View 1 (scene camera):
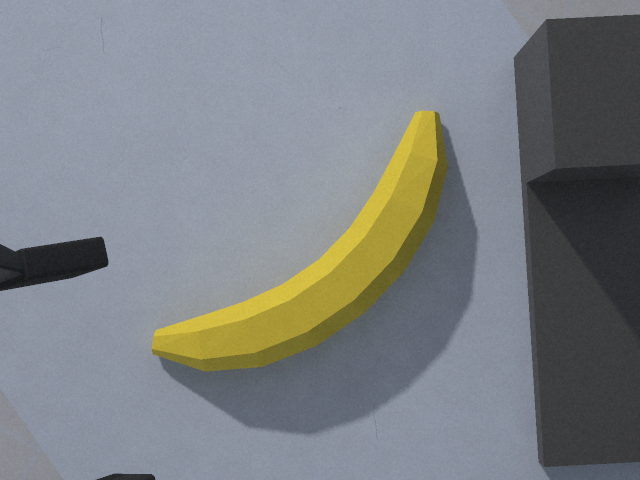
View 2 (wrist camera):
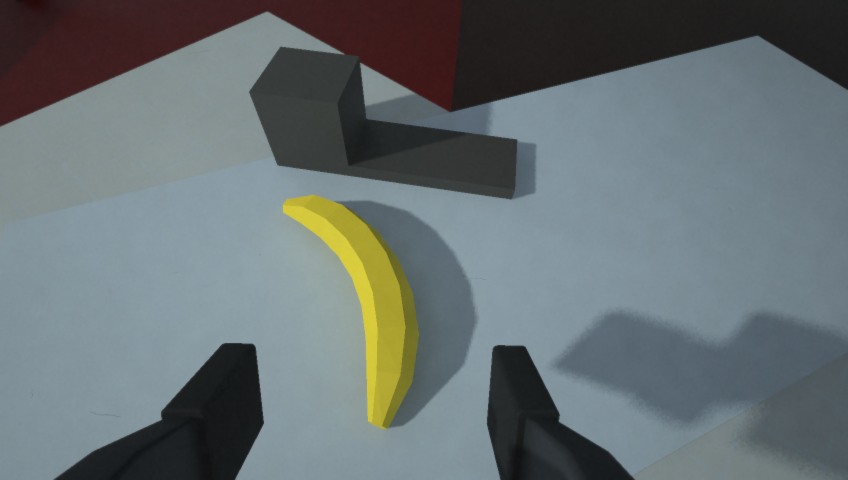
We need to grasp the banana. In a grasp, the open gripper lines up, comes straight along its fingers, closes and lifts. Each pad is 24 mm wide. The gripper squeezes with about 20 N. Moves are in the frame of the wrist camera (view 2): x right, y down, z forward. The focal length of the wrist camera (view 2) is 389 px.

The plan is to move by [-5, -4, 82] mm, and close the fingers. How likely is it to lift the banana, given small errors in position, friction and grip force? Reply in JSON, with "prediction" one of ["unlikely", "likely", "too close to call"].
{"prediction": "likely"}

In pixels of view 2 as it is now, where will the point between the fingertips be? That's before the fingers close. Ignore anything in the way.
[385, 316]

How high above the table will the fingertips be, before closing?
14 mm

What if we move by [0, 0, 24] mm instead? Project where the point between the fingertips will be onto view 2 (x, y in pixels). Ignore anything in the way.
[384, 359]

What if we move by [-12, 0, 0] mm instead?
[332, 386]

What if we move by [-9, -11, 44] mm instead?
[367, 314]

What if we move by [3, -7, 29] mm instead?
[394, 334]
